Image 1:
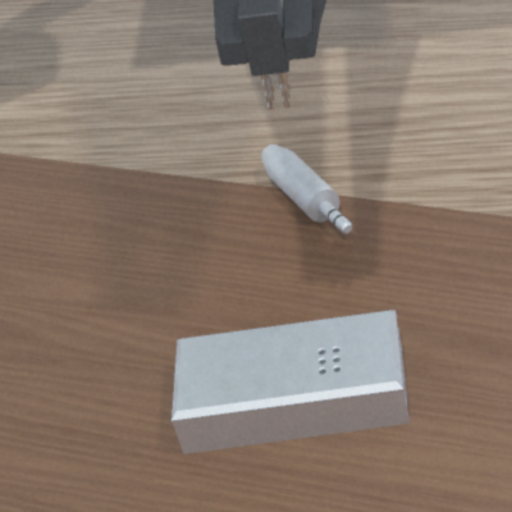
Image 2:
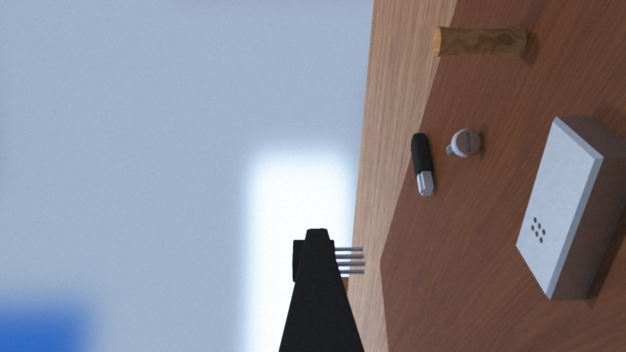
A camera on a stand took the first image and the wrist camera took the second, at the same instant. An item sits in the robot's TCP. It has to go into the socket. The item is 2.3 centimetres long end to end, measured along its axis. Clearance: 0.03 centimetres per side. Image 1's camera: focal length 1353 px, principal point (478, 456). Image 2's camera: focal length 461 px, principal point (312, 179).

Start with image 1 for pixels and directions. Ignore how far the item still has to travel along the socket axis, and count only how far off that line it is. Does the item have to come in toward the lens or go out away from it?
in

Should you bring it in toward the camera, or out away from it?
In toward the camera

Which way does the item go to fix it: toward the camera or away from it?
Toward the camera, 15 mm.
